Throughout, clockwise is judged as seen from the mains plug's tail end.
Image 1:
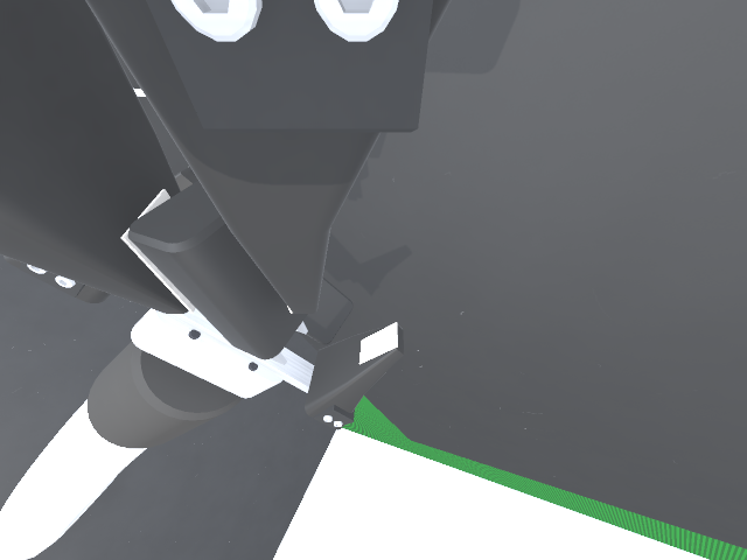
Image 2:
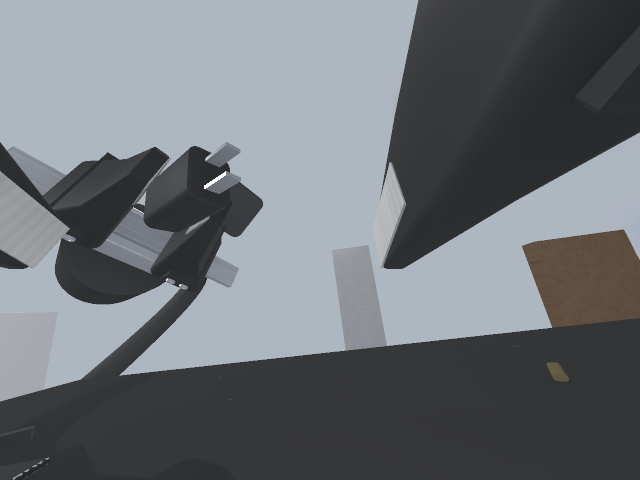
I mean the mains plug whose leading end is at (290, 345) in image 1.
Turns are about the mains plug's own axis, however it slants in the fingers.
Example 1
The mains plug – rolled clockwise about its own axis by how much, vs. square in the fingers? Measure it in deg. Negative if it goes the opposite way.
25

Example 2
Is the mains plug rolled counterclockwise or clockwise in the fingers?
clockwise
